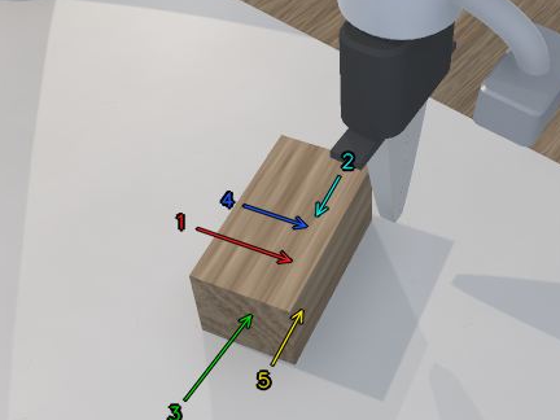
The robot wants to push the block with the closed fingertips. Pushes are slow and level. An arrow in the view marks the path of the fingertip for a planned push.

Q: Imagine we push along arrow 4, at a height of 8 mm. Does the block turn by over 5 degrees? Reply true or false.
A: true
